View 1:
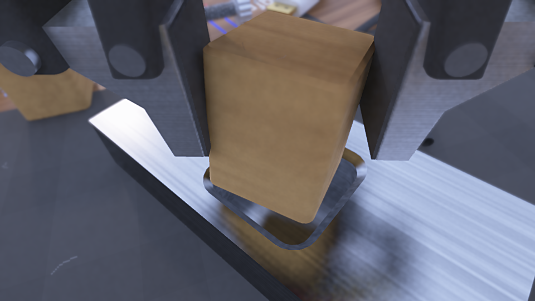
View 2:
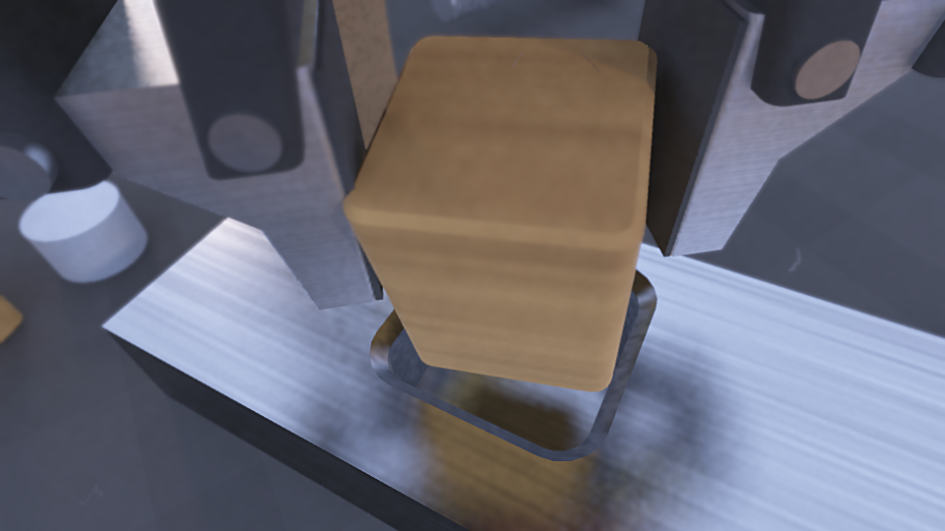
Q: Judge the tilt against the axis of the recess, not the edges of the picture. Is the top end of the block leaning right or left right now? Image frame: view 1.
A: Right
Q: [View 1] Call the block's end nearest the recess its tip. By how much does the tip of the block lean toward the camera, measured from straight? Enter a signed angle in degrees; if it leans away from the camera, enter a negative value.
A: 7°
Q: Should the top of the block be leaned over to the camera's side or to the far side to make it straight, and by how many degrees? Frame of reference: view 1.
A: To the camera's side, 7 degrees.
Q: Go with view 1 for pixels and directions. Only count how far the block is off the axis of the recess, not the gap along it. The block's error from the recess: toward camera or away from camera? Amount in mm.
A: Toward camera, 1.6 mm.
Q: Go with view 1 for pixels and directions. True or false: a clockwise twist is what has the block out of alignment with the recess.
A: False
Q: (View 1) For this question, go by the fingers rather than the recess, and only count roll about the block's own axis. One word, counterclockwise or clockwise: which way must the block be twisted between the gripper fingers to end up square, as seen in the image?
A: counterclockwise
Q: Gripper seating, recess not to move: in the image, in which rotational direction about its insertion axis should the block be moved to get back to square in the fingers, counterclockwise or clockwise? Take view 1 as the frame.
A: Counterclockwise
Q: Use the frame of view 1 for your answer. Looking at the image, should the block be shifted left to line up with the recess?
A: No
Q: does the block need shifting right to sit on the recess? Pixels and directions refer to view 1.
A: yes
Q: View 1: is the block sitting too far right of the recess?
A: no
